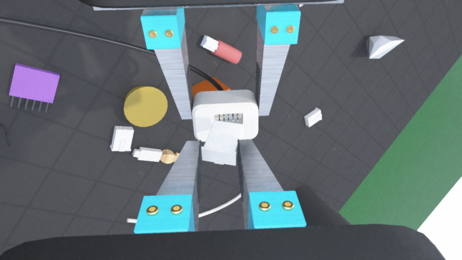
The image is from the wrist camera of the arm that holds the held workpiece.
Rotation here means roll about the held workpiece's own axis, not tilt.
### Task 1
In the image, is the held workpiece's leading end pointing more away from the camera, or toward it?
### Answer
Away

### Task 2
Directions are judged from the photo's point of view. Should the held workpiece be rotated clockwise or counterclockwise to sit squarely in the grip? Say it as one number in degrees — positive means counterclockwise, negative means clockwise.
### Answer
-2
